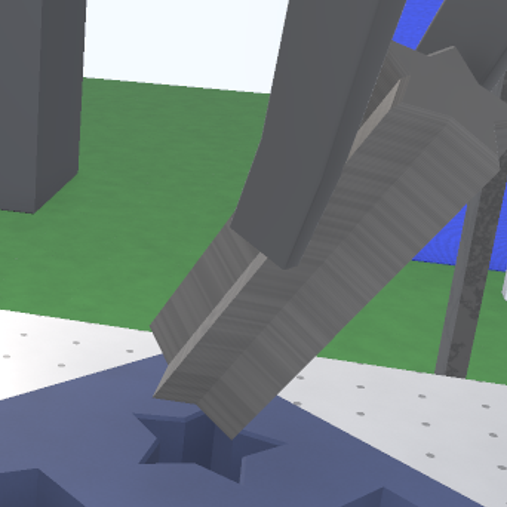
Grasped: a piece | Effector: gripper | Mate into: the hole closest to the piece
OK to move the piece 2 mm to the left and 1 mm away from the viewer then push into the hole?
No. That move goes the wrong way. Tilt the piece's top 24 degrees to the left and 25 degrees away from the viewer, pivoting on its bottom. Turn it 5 degrees clockwise, as seen from its top. Move the piece 2 mm to the right and 1 mm away from the viewer. Then guide it straight in.
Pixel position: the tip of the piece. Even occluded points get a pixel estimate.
(203, 377)
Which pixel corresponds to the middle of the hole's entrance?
(203, 439)
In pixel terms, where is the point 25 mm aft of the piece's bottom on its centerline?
(249, 323)
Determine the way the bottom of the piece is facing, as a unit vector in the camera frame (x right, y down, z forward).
[-0.36, 0.60, 0.71]
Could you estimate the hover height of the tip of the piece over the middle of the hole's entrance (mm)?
19
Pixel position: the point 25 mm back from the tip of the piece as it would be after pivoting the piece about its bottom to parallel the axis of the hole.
(212, 289)
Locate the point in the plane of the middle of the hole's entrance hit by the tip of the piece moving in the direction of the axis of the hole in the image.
(196, 440)
